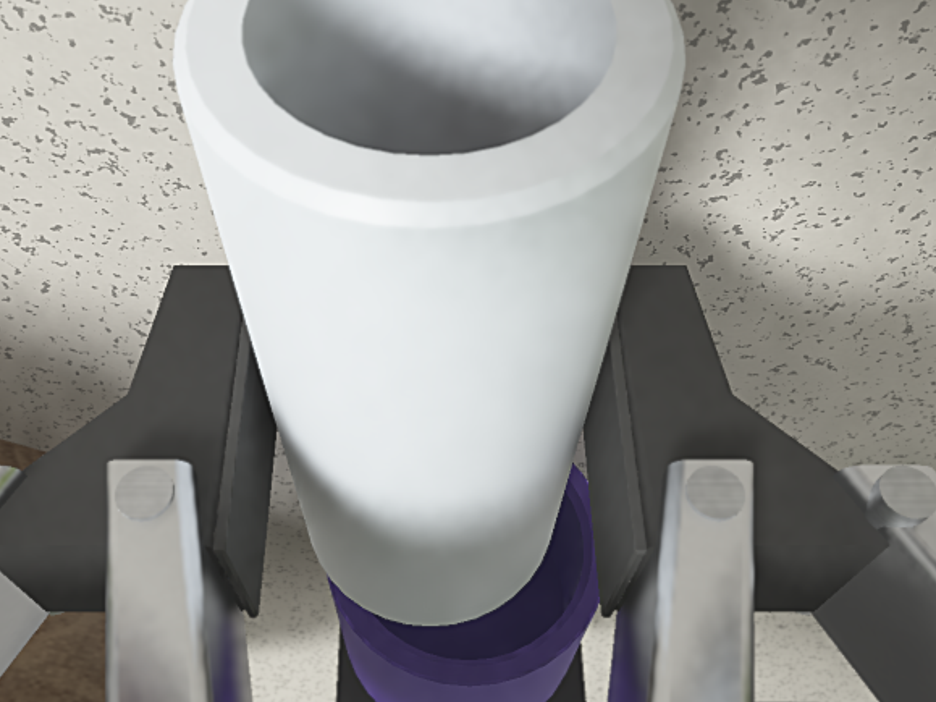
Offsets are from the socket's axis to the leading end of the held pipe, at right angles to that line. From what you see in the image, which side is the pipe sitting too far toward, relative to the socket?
The left
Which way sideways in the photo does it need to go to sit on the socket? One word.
right
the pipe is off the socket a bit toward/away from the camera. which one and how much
away, 0.9 mm
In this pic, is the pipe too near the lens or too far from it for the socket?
Too far
